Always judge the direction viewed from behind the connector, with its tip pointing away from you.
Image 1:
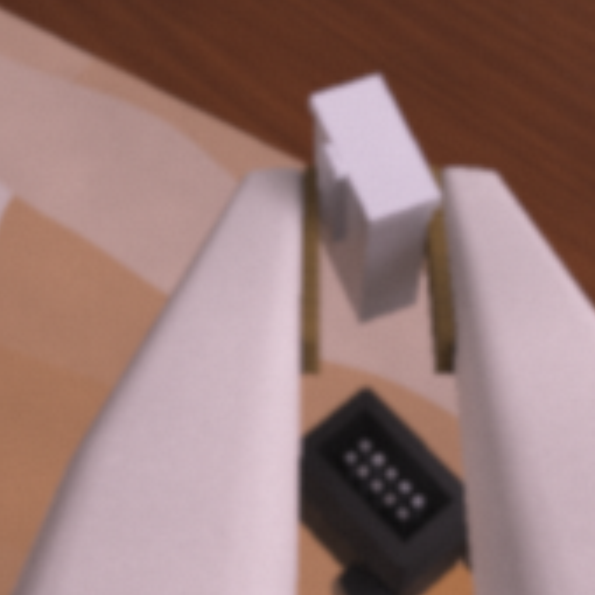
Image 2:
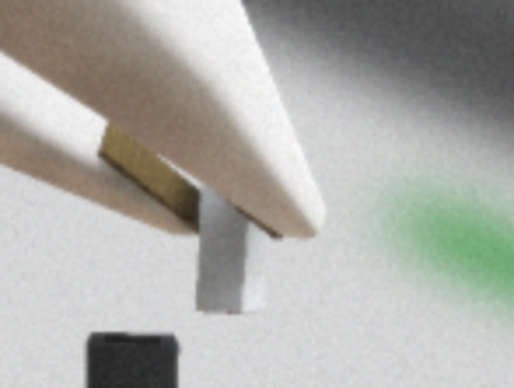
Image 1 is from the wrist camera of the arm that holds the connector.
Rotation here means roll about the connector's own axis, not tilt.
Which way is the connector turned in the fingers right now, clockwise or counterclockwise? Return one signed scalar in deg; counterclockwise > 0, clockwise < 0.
22

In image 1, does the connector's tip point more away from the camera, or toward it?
away
